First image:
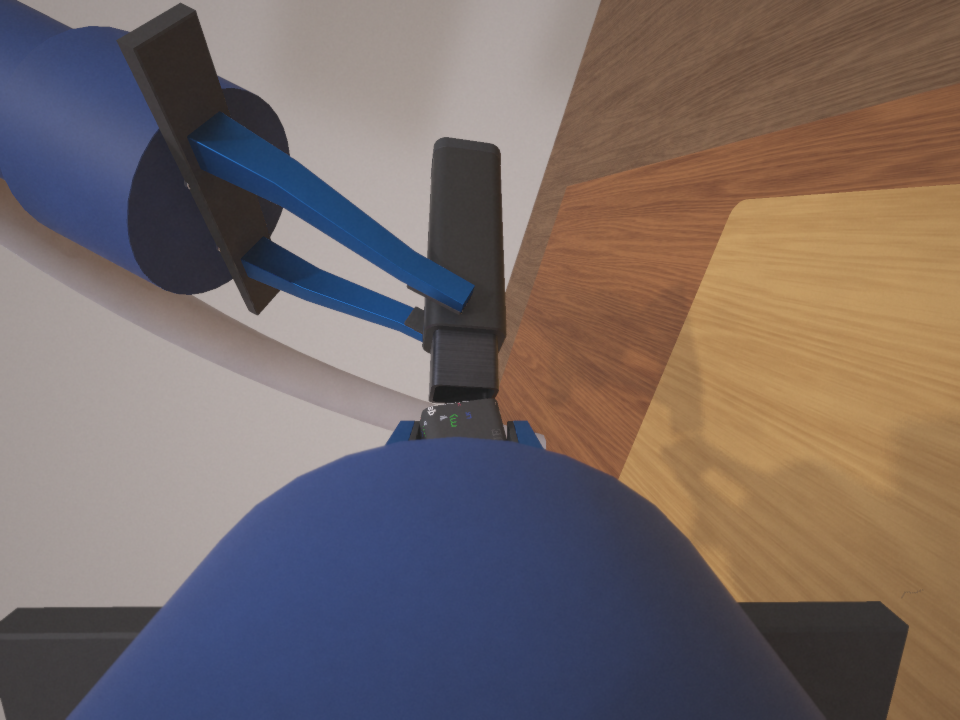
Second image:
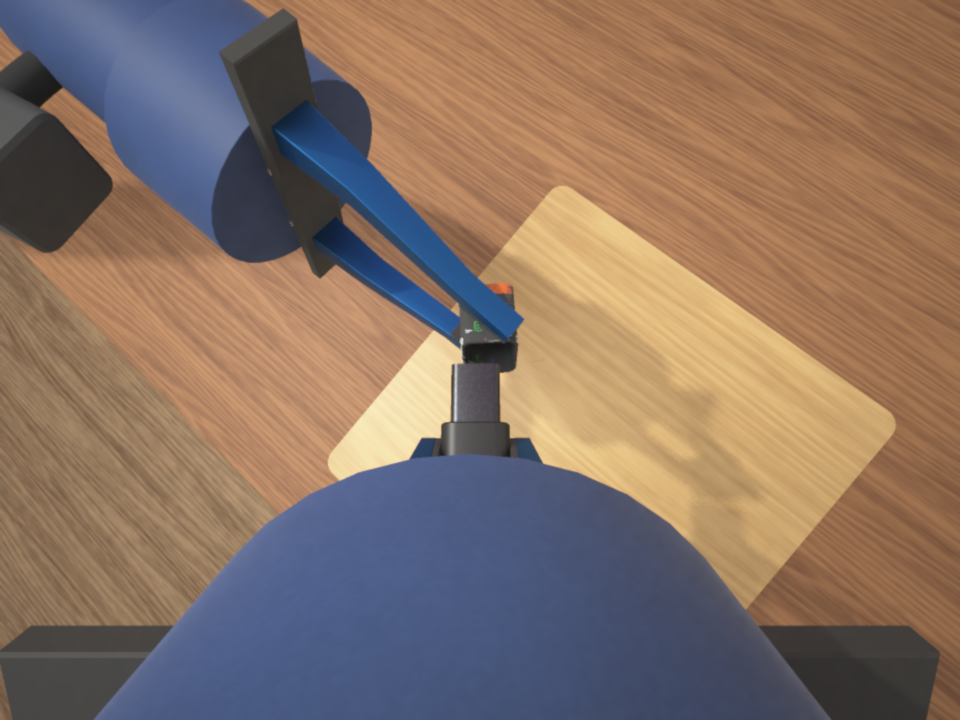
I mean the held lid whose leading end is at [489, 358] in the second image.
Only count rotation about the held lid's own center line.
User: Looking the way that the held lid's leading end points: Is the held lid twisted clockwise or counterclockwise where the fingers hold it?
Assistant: clockwise

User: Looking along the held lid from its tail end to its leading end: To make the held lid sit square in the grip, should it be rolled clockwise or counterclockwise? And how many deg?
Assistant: counterclockwise, 10 degrees

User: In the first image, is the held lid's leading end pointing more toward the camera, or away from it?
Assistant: away
